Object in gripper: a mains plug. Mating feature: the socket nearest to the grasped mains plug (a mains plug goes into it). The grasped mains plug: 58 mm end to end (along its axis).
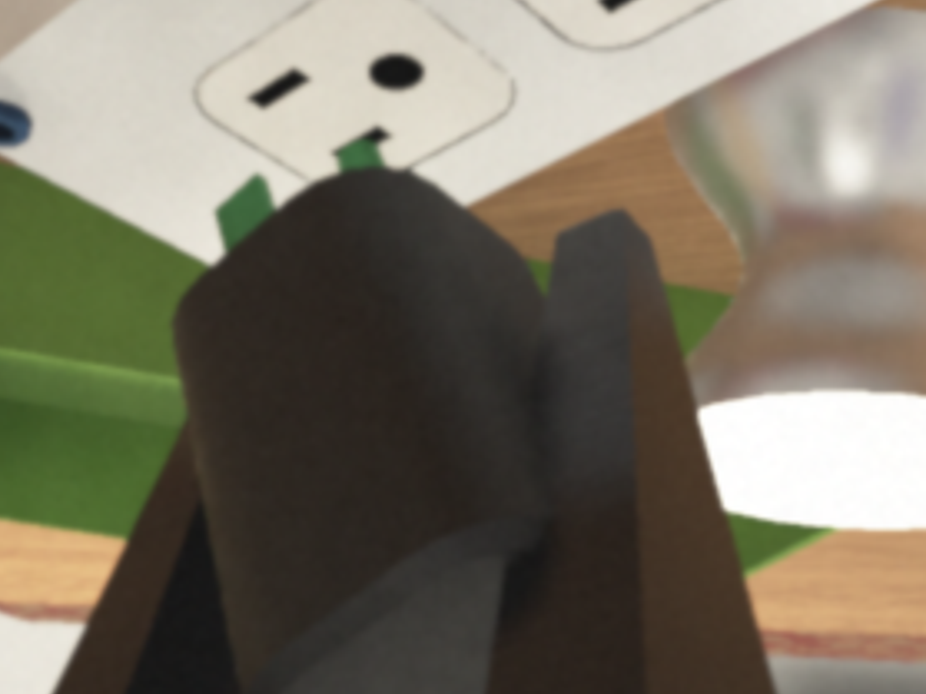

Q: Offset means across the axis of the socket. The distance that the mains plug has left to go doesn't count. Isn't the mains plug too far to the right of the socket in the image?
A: No

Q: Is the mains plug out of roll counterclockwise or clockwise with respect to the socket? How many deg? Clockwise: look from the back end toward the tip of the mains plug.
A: clockwise, 3°

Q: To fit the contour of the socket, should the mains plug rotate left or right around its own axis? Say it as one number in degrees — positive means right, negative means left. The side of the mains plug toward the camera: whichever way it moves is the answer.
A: -3

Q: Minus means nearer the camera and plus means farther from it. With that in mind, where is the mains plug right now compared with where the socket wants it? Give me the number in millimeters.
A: +4.1 mm

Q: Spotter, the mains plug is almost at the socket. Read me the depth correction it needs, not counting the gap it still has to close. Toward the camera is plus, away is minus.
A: +4.1 mm

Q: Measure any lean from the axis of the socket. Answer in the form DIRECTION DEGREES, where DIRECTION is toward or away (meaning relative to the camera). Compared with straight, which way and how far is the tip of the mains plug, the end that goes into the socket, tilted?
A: away 15

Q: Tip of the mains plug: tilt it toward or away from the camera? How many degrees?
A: Toward, 15°

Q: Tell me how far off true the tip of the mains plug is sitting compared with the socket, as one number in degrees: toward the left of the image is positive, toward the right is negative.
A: 14°

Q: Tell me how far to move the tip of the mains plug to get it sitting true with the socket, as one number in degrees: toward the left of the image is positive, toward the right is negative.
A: -14°

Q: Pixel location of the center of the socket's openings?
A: (355, 97)

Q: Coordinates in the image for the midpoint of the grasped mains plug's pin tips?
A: (316, 190)

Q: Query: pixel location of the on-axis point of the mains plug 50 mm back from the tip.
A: (454, 591)

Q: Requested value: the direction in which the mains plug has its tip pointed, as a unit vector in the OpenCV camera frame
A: [-0.28, -0.66, 0.69]

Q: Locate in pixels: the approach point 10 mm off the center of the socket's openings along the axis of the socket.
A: (354, 172)

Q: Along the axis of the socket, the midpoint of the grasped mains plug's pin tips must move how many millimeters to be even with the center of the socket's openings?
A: 9.5 mm

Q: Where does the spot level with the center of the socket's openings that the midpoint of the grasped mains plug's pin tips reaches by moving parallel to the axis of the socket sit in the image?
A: (319, 120)

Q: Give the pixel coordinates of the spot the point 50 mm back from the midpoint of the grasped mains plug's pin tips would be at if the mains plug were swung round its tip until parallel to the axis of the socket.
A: (299, 673)
